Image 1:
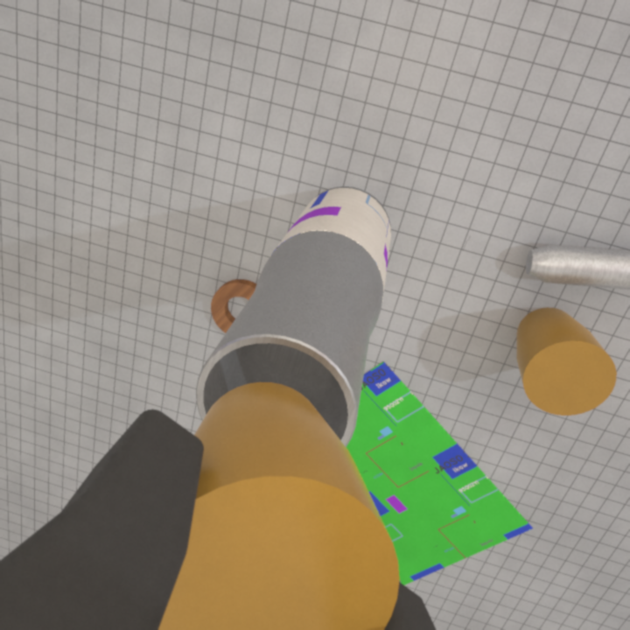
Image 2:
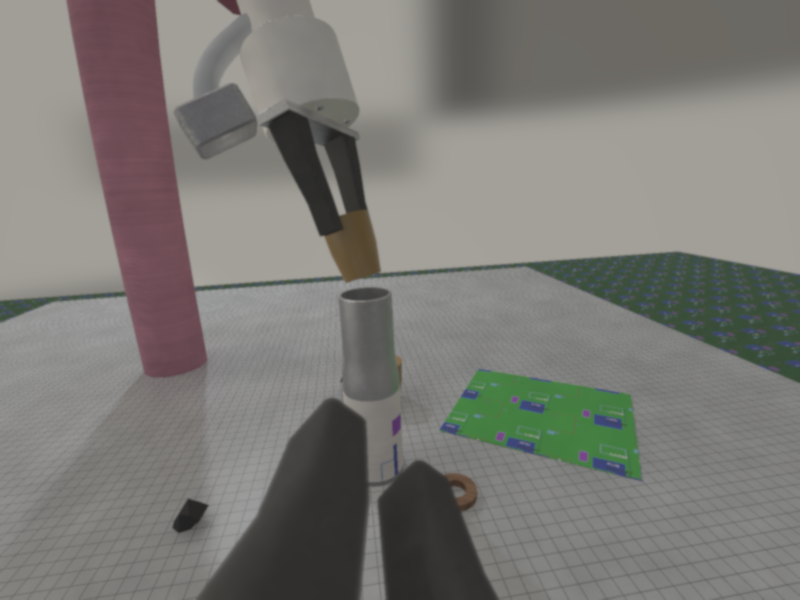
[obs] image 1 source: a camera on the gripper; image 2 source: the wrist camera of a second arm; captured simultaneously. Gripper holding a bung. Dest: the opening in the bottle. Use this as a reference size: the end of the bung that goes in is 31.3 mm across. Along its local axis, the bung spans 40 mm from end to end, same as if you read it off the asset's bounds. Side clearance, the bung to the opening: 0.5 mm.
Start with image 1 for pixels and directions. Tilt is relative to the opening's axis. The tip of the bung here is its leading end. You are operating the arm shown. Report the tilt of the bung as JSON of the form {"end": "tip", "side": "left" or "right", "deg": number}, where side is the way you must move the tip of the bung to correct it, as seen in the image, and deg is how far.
{"end": "tip", "side": "right", "deg": 11.9}
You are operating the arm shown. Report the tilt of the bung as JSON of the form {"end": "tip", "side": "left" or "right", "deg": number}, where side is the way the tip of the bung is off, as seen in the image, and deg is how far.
{"end": "tip", "side": "left", "deg": 11.9}
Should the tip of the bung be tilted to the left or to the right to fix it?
The tip should be tilted to the right.
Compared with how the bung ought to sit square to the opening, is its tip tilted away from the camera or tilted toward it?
Away from the camera
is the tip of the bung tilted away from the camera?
yes
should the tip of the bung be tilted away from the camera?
no
